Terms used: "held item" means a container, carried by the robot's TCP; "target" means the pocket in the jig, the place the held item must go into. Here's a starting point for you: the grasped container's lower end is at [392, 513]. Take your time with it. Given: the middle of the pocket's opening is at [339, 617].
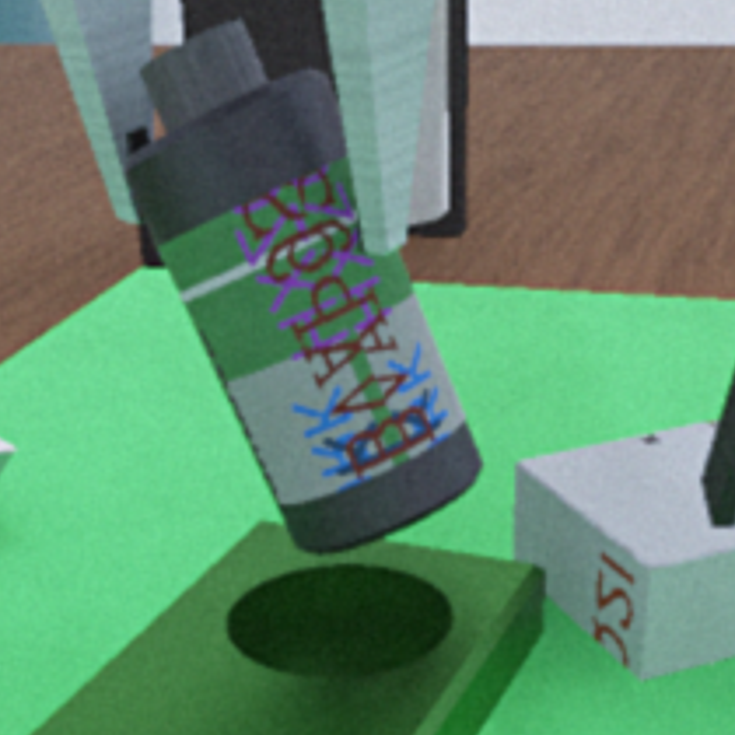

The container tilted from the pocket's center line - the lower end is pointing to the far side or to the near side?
Near side
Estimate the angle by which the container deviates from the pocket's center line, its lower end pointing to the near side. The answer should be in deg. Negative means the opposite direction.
13.4
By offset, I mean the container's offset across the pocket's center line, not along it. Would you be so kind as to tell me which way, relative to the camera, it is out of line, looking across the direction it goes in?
Away from the camera
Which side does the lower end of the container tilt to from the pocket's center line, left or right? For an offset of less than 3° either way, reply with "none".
Right
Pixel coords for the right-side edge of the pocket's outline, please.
[453, 613]
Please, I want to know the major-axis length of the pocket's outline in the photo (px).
228 px
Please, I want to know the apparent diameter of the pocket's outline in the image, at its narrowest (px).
113 px
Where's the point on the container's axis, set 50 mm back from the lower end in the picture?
[284, 264]
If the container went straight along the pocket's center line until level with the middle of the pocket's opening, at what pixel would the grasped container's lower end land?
[393, 571]
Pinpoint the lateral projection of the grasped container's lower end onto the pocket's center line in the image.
[336, 557]
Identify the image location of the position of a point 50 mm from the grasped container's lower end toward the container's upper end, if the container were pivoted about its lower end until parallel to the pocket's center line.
[386, 250]
